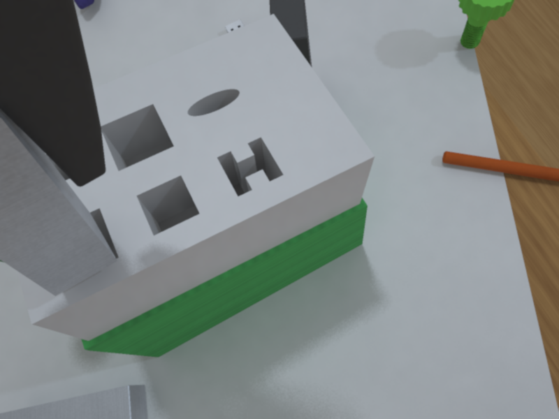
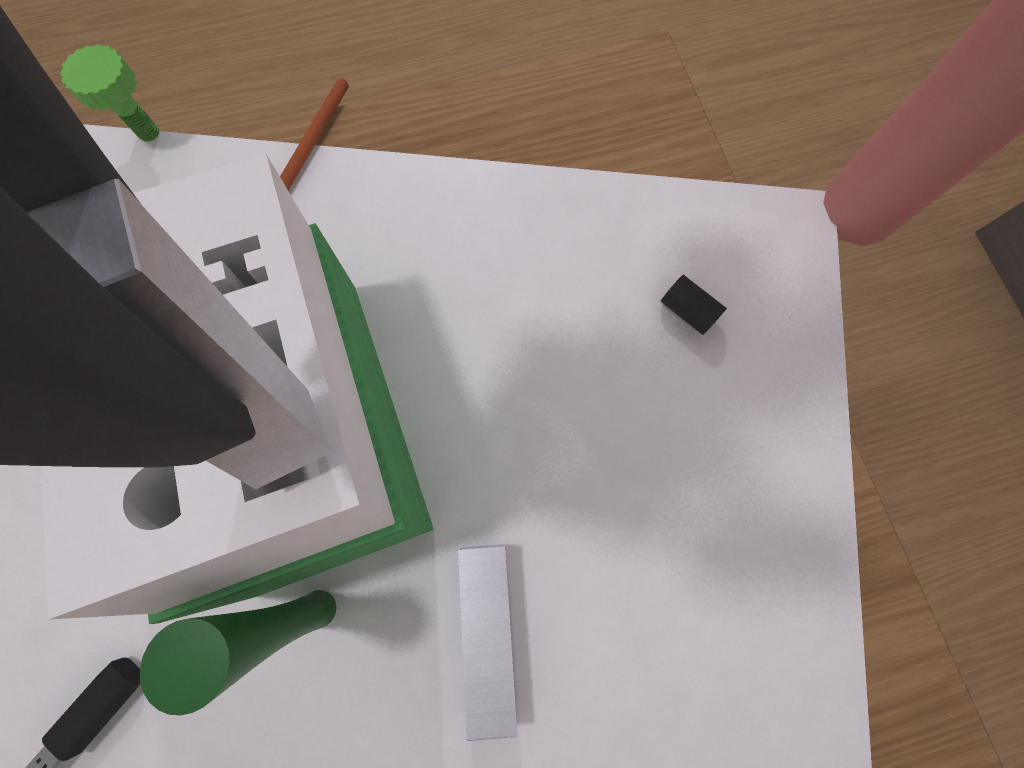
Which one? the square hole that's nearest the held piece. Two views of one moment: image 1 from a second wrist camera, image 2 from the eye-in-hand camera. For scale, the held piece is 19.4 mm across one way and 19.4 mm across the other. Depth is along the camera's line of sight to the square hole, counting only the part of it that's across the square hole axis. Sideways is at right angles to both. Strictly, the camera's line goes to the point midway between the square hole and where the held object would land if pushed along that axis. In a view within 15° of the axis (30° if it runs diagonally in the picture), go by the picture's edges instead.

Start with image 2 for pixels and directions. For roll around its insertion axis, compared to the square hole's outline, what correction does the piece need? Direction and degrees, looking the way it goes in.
Clockwise 7.3°
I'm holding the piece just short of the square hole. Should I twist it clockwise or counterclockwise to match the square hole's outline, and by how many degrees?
Clockwise, 7.3 degrees.
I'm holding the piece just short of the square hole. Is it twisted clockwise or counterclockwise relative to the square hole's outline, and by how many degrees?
Counterclockwise, 7.3 degrees.
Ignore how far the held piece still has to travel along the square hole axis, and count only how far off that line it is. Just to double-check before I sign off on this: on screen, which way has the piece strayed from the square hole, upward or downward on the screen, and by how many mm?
Upward, 4.2 mm
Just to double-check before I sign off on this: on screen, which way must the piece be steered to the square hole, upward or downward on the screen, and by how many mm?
Downward, 4.2 mm
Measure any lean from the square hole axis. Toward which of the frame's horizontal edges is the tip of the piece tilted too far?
Toward the bottom edge
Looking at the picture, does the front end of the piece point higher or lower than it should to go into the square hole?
lower
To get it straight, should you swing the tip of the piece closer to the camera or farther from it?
farther
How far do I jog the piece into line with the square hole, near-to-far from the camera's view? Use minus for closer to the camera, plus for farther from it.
+3.7 mm
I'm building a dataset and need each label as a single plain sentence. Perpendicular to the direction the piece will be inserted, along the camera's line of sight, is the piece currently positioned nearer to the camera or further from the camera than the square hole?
It is positioned nearer to the camera.
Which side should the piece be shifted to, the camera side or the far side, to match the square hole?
The far side, 3.7 mm.
